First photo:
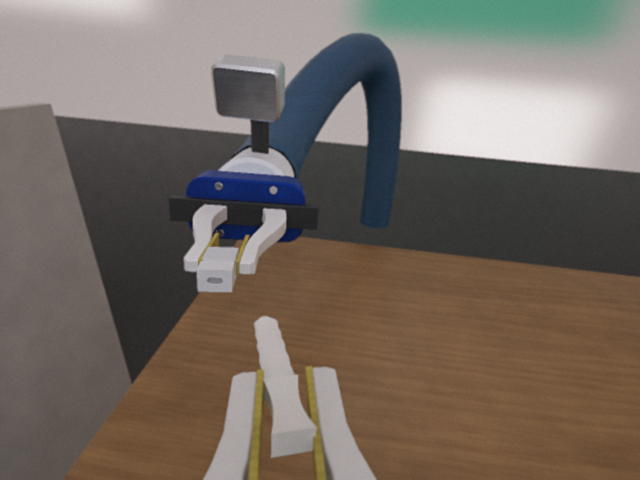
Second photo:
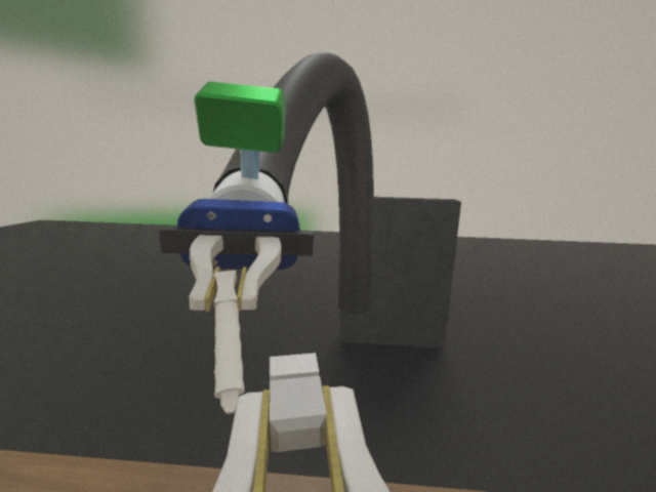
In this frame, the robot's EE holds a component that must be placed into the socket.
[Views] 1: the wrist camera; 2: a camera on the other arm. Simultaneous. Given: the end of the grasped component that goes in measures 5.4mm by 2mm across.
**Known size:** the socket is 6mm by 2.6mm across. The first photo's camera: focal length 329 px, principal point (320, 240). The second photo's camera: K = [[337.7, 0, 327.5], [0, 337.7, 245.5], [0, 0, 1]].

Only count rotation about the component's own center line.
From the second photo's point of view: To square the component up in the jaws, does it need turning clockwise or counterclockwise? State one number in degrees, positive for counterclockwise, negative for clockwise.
-2.4
